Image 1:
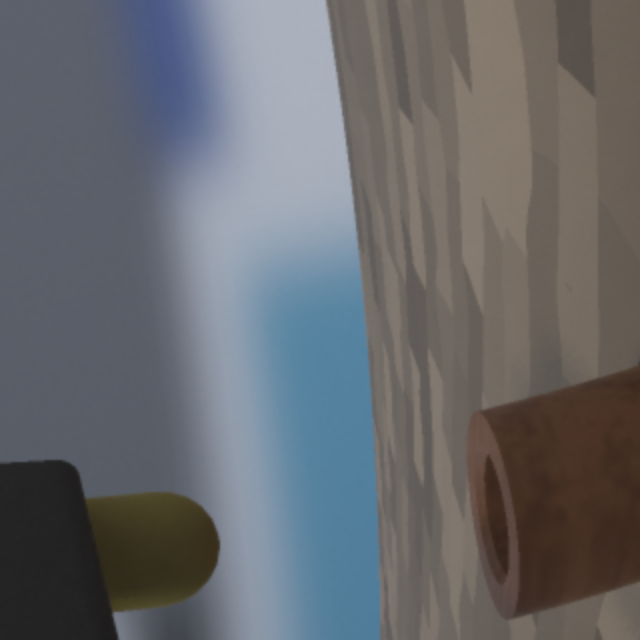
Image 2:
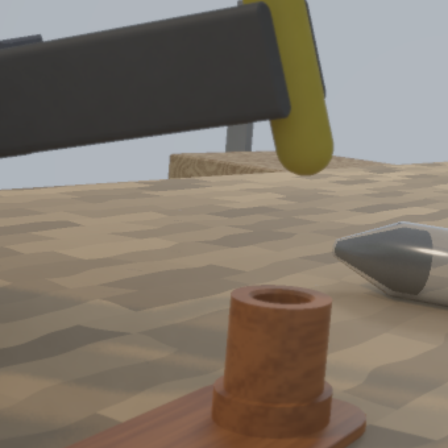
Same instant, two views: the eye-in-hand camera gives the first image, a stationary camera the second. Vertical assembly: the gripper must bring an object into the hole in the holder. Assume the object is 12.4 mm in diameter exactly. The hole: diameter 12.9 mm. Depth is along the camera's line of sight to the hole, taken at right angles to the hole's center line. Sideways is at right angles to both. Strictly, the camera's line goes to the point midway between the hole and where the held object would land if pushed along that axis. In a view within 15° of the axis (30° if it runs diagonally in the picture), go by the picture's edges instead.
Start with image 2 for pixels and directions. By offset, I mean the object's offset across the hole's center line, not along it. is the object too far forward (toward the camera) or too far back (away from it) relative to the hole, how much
too far forward, 2 mm
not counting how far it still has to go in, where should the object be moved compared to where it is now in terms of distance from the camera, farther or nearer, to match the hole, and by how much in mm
farther, 2 mm
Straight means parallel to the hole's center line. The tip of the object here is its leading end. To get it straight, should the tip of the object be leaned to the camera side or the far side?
Lean it 4.3° to the camera side.
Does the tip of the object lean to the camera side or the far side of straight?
It leans to the far side, by 4.3°.
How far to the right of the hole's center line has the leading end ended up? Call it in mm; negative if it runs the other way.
+4
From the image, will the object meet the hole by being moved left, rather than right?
Yes
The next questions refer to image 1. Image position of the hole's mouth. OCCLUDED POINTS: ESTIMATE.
(491, 515)
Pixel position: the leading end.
(216, 541)
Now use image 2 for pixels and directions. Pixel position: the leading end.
(310, 174)
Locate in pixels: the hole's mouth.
(282, 296)
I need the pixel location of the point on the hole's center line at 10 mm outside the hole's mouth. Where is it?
(286, 251)
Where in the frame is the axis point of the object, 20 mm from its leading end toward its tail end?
(291, 83)
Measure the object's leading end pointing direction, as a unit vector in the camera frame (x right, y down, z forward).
[0.17, 0.96, 0.21]
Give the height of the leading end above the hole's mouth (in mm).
27
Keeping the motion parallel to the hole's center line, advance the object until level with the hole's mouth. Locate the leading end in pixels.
(299, 299)
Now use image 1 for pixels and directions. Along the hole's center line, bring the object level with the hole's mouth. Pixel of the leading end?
(481, 491)
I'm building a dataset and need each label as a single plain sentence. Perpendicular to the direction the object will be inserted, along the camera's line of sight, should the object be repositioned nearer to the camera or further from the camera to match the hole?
It should be repositioned nearer to the camera.
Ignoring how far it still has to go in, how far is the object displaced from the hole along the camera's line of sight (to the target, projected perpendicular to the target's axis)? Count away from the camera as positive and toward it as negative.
+3 mm
